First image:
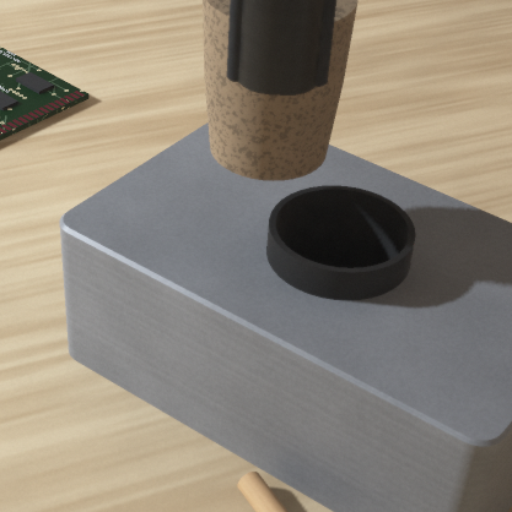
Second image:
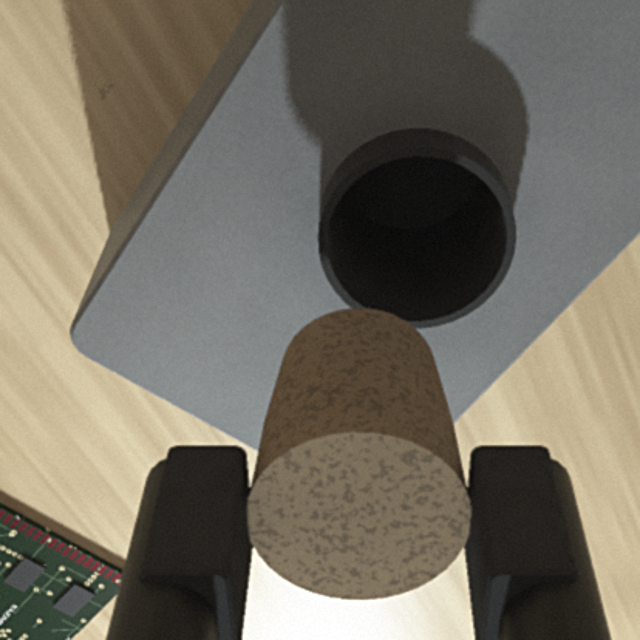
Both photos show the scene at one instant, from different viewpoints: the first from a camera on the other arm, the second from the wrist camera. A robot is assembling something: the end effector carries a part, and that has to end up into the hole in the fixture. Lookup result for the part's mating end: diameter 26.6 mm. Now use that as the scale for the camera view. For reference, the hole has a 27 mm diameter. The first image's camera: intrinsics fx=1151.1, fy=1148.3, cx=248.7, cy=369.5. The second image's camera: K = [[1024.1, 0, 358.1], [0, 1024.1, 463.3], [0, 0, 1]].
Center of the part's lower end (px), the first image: [268, 148]
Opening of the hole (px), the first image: [342, 226]
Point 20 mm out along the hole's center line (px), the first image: [353, 141]
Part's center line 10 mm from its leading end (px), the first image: [271, 103]
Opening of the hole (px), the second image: [417, 243]
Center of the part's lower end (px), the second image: [358, 375]
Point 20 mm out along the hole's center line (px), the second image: [423, 311]
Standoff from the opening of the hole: 12.0 mm
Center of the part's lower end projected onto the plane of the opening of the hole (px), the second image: [358, 333]
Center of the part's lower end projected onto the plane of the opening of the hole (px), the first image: [264, 198]
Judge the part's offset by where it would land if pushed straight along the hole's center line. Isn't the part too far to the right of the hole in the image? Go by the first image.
No
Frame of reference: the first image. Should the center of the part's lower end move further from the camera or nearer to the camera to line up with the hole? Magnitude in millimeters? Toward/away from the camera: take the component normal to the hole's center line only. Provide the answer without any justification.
Nearer, 7.4 mm
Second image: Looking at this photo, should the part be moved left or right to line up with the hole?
It should be moved right.
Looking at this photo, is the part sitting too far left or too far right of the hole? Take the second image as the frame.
It's sitting too far left.
